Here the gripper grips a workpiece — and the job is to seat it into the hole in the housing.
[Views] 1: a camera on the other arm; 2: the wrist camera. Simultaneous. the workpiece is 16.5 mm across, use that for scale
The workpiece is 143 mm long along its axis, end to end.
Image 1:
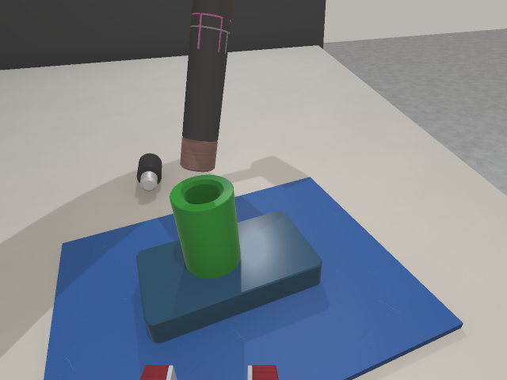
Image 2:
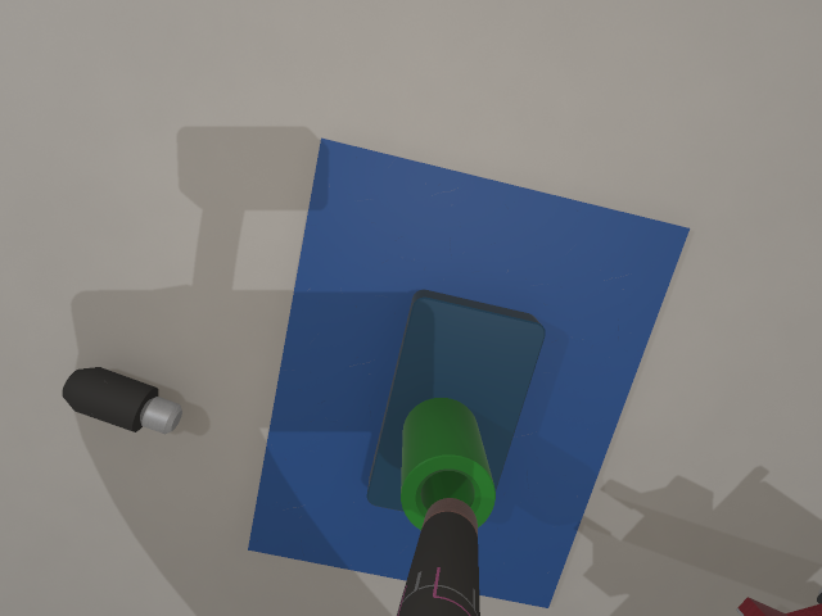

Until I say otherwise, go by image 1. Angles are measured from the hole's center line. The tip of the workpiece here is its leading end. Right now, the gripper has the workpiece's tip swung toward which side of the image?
Left
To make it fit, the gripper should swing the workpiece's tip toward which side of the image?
Right
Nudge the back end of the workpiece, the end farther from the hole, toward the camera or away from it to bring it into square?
Toward the camera
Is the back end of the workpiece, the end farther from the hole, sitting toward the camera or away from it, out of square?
Away from it
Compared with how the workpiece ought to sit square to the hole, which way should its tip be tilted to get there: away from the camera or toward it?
Away from the camera
